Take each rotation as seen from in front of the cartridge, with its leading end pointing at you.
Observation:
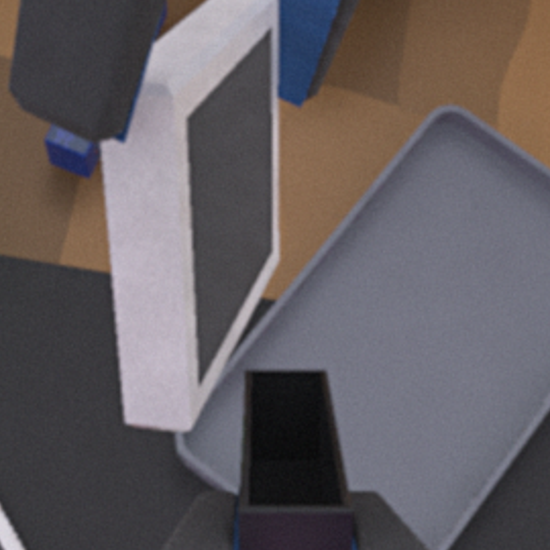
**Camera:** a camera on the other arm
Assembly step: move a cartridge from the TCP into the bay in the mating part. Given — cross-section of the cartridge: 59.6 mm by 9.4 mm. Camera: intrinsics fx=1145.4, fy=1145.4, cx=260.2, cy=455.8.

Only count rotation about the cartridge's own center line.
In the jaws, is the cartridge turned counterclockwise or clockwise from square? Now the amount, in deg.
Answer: Clockwise, 10°

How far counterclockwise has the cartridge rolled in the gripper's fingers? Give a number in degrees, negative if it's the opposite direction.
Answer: -10
